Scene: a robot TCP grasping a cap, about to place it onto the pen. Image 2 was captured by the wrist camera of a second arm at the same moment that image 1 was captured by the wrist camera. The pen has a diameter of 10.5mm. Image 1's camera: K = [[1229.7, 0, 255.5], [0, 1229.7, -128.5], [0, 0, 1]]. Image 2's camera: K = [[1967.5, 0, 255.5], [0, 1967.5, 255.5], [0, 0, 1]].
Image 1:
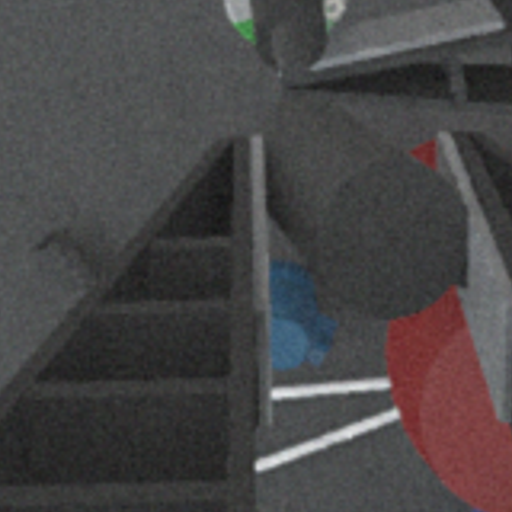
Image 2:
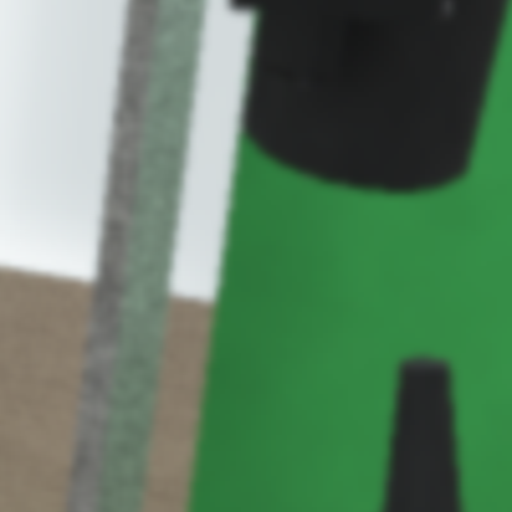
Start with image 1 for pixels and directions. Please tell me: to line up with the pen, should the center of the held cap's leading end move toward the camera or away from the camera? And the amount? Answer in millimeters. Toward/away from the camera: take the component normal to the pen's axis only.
4.4 mm toward
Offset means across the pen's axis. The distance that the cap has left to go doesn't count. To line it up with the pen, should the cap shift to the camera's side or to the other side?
the camera's side
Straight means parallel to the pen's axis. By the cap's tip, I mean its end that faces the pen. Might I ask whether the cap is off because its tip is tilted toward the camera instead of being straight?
No
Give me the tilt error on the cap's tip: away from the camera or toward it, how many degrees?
Away from the camera, 12°
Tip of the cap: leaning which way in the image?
Left
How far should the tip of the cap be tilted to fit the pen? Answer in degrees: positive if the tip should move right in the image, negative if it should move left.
+14°
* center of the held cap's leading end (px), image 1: (303, 157)
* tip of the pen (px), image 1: (294, 73)
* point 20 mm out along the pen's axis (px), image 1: (303, 150)
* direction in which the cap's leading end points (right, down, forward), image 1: [-0.22, -0.01, 0.97]
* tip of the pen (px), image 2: (424, 362)
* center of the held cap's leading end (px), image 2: (354, 144)
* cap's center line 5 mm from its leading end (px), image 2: (371, 65)
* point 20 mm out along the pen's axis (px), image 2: (430, 27)
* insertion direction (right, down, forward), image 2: [0.00, 0.98, 0.19]
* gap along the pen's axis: 13.1 mm
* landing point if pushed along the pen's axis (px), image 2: (352, 360)
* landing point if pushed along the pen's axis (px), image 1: (297, 106)
